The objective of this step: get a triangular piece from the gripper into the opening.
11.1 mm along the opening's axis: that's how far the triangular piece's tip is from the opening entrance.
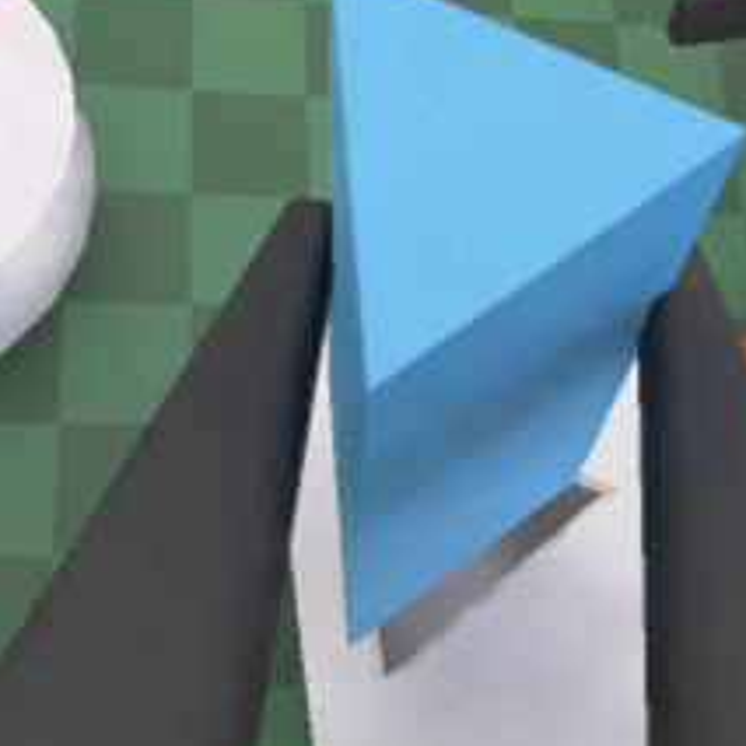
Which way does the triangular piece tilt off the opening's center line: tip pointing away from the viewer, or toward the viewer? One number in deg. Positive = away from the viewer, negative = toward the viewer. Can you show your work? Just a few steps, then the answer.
Tip at [418, 495]
50 mm back along its center line: [444, 358]
If it were straight, that would be at [415, 337]
The difference has a component of 20.9 px toward the viewer
At about 10.54 px/mm, that's 20.9 / 10.54 = 2.0 mm
Its back end leans asin(2.0 / 50) = 2° that way, so its tip points away from the viewer
Final answer: +2

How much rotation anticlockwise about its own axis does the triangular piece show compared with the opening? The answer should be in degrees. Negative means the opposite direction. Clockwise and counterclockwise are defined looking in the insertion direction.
-3

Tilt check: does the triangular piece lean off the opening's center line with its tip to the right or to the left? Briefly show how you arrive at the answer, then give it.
Tip at [418, 495]
50 mm back along its center line: [444, 358]
If it were straight, that would be at [415, 337]
The difference has a component of 29.6 px to the right
At about 11.11 px/mm, that's 29.6 / 11.11 = 2.7 mm
Its back end leans asin(2.7 / 50) = 3° that way, so its tip points to the left
Final answer: Left

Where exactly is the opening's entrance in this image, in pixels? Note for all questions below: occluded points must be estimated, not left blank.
[445, 517]

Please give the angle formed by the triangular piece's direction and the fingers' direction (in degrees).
65

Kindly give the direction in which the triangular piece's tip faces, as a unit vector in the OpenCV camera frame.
[-0.10, 0.47, 0.88]

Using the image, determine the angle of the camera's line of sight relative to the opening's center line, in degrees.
15

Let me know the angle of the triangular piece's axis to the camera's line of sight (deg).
14

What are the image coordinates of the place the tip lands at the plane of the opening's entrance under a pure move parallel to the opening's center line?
[418, 521]

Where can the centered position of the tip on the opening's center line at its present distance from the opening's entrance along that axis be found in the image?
[446, 491]

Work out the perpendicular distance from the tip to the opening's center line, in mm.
3.2
